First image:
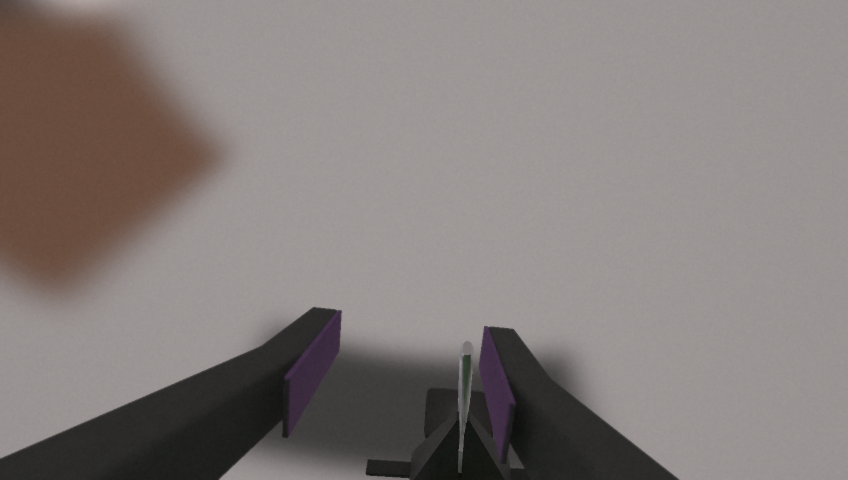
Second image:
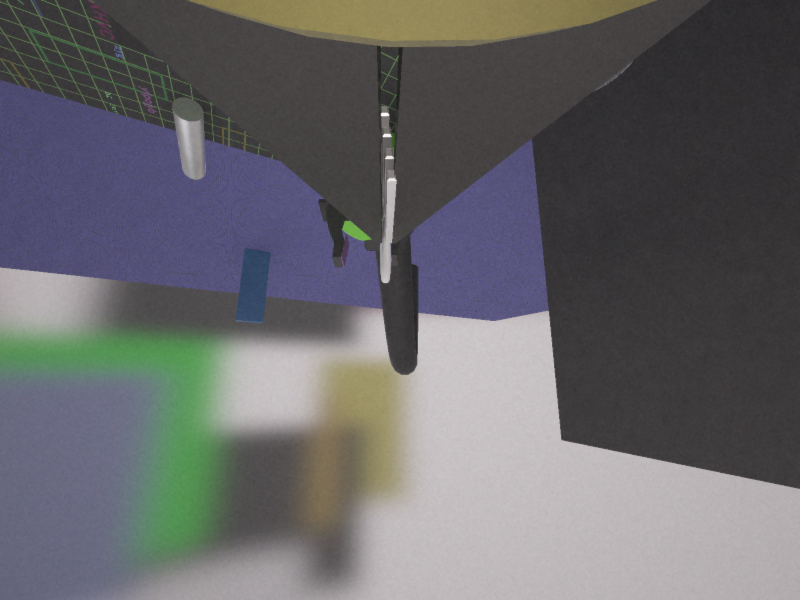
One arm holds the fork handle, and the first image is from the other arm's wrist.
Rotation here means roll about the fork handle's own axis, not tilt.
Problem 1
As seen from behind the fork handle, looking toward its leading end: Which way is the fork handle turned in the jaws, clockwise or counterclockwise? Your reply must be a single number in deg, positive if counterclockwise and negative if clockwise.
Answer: 6.5
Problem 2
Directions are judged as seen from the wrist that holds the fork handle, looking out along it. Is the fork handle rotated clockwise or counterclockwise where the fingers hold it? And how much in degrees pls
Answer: counterclockwise, 6.5°
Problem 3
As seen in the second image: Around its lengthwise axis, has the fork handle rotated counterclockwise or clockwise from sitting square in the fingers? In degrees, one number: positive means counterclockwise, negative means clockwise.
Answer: 6.5
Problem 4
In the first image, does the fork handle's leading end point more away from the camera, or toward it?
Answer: toward
